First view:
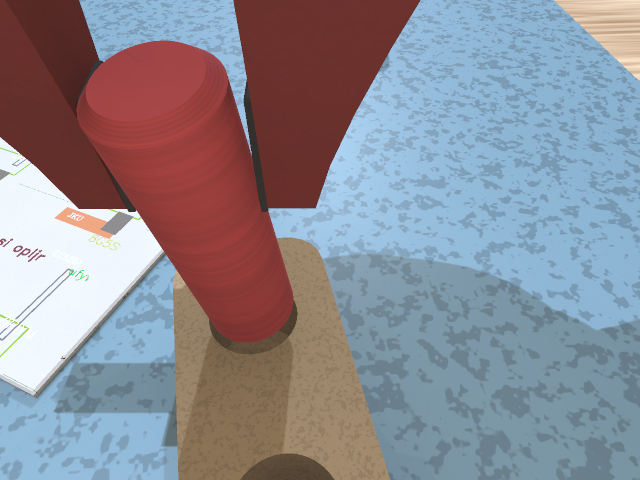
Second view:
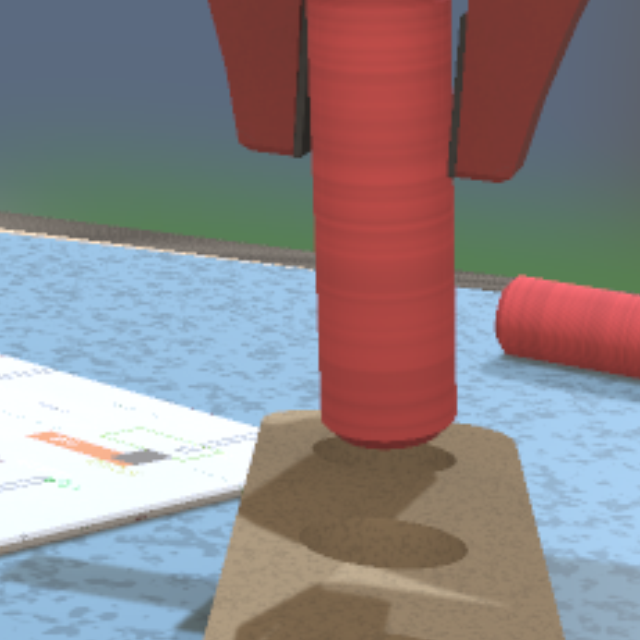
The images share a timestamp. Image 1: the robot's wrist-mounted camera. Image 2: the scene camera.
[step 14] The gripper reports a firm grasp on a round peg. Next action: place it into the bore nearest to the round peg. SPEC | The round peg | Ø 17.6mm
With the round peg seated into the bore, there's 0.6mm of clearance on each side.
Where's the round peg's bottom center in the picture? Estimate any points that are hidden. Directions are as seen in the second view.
(389, 429)

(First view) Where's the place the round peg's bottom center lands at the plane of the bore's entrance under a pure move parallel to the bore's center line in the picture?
(254, 315)

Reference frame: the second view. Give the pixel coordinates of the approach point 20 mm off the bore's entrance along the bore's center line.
(400, 303)

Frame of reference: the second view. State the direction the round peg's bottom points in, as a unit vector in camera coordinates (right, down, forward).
[0.00, 0.96, 0.30]

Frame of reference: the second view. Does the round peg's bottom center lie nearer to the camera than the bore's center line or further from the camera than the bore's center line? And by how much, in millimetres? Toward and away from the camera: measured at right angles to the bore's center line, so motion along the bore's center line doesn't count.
nearer, 0.2 mm

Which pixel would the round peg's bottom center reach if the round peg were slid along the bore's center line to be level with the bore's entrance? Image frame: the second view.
(386, 454)

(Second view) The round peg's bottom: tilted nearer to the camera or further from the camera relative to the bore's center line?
further

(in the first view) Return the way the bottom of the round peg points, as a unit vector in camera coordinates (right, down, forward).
[0.09, 0.55, 0.83]

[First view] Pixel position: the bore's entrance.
(253, 315)

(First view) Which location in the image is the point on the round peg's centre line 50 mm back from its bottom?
(172, 134)

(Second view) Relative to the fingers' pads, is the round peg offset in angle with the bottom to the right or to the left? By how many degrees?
right, 5 degrees

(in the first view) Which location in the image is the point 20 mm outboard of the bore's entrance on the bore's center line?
(242, 253)

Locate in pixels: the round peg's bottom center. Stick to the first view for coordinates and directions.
(253, 306)

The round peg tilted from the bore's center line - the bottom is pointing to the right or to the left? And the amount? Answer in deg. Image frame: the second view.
right, 7 degrees

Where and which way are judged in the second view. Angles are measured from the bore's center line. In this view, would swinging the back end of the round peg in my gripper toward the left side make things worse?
Yes

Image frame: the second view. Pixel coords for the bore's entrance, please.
(384, 453)

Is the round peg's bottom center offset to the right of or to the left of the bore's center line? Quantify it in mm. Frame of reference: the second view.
right, 0.3 mm
